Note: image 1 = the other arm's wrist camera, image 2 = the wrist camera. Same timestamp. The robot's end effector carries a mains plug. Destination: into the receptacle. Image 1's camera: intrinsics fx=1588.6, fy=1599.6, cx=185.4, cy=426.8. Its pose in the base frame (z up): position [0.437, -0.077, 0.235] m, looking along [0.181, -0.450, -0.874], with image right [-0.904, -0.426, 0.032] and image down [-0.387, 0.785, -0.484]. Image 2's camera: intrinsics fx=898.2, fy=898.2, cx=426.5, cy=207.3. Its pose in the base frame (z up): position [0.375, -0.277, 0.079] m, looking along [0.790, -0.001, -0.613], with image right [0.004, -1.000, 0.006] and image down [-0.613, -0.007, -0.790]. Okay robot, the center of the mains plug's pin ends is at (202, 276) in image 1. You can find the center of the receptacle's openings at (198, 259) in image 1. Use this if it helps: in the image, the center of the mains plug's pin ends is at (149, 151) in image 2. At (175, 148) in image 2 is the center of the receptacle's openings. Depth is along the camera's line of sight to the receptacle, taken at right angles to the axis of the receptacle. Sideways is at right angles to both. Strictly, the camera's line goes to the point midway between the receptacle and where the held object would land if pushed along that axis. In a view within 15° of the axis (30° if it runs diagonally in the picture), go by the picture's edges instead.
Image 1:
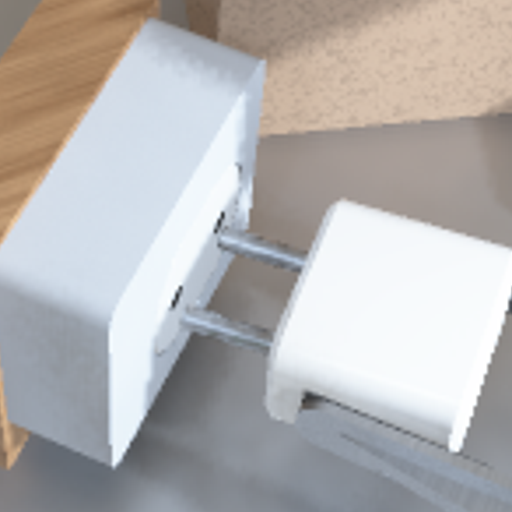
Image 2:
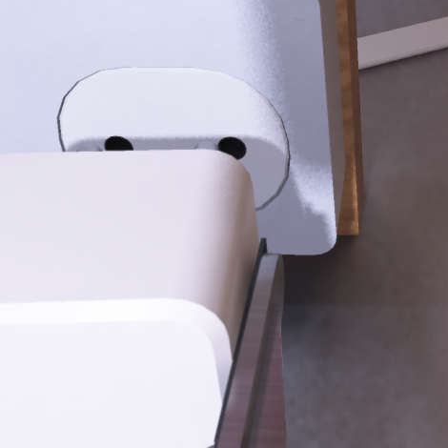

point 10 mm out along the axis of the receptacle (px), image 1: (247, 279)
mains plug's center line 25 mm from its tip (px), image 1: (332, 316)
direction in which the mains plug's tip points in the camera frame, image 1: [-0.93, -0.30, 0.19]
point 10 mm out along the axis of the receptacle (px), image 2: (161, 183)
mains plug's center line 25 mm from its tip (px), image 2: (118, 243)
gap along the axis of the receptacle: 2.5 mm
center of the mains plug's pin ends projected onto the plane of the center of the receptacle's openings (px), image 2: (153, 143)
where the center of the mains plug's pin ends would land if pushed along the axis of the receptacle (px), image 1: (190, 270)
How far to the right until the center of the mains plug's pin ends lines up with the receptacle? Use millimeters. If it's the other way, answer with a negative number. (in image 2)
+3.5
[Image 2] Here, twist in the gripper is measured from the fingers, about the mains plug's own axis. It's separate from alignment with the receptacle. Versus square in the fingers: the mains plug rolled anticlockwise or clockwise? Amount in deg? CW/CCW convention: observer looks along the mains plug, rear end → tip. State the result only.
1 deg anticlockwise
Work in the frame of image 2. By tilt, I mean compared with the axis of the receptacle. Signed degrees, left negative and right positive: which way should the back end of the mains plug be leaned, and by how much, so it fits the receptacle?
-3°
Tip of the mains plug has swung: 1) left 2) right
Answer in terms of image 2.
1
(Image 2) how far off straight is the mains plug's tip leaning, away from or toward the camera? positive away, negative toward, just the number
+4°
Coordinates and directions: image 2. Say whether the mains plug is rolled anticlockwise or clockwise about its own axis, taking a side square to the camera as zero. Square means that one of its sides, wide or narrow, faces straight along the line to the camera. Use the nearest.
anticlockwise
